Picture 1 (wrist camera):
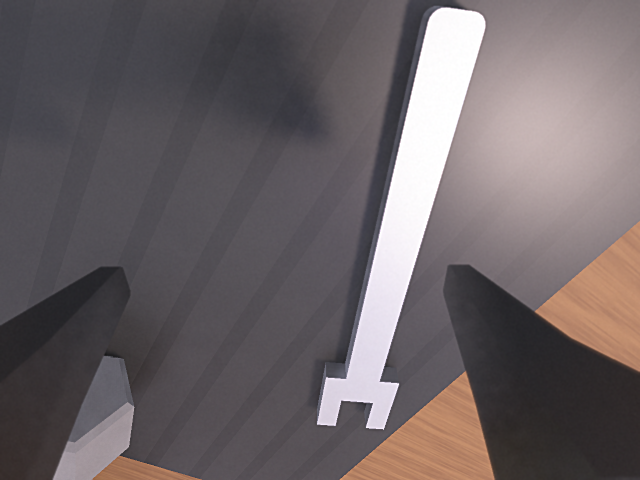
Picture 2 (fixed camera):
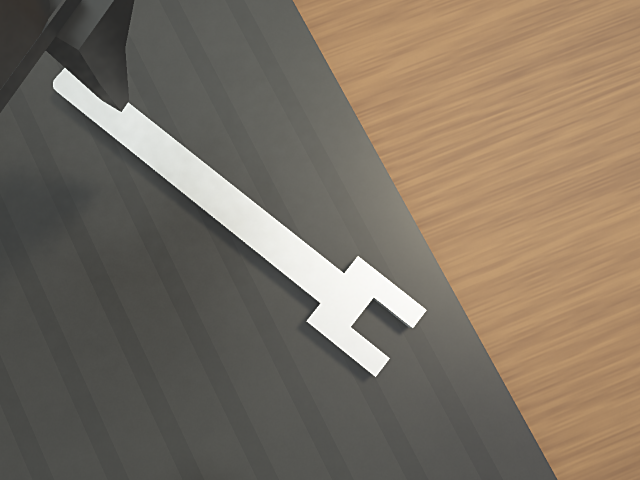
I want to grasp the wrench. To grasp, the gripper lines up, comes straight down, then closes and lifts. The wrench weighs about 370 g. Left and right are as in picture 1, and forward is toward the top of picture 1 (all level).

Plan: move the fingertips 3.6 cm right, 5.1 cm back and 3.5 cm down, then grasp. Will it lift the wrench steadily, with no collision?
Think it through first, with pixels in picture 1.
Open fingertips: [277, 323] and [491, 322]
Their height above the table: 3.0 cm
Way in: clear.
Between the pads: nothing. They close 2.0 cm short of it.
Answer: No

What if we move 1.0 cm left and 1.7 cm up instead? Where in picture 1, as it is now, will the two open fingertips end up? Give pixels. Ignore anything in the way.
[59, 322] and [422, 320]

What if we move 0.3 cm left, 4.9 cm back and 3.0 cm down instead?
[179, 329] and [399, 328]

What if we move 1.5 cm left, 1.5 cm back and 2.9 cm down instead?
[126, 261] and [374, 260]

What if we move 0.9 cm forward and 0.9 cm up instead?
[104, 272] and [459, 270]

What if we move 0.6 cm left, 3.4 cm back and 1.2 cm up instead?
[120, 394] and [417, 393]

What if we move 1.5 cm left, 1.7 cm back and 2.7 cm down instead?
[126, 269] and [375, 268]

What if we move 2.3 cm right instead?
[207, 279] and [526, 277]
